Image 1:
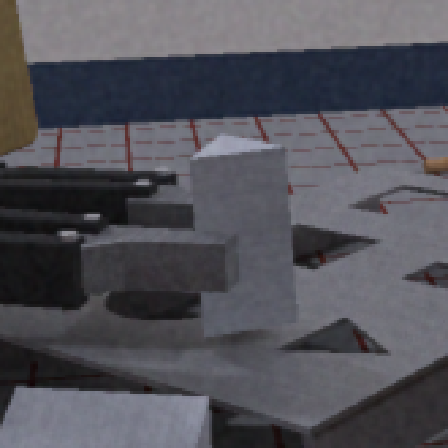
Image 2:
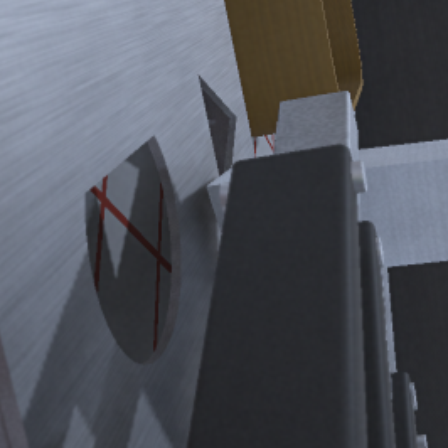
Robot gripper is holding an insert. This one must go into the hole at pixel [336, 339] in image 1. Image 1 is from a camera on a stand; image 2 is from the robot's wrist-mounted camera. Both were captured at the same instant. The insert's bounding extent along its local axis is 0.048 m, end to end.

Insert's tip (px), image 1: (245, 320)
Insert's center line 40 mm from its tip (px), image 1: (234, 175)
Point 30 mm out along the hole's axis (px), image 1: (333, 229)
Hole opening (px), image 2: (221, 134)
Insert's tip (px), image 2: (227, 210)
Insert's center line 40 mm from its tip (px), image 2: (428, 187)
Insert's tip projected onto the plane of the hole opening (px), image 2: (208, 213)
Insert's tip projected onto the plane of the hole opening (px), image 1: (246, 334)

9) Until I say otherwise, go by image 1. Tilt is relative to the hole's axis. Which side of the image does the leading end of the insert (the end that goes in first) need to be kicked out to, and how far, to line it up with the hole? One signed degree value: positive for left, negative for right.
2°

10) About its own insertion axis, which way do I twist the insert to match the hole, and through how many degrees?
Clockwise, through 23 degrees.

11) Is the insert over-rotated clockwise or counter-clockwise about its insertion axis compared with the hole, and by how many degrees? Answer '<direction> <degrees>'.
counter-clockwise 23

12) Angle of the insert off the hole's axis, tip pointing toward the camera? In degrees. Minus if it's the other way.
-1

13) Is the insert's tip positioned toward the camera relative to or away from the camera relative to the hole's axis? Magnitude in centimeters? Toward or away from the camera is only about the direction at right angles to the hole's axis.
Away, 0.7 cm

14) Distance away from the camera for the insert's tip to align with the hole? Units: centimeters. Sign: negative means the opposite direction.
-0.7

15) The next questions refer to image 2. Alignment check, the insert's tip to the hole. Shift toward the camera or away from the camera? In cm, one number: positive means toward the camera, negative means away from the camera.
-1.9

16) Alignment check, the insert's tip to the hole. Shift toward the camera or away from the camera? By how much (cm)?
Away, 1.9 cm
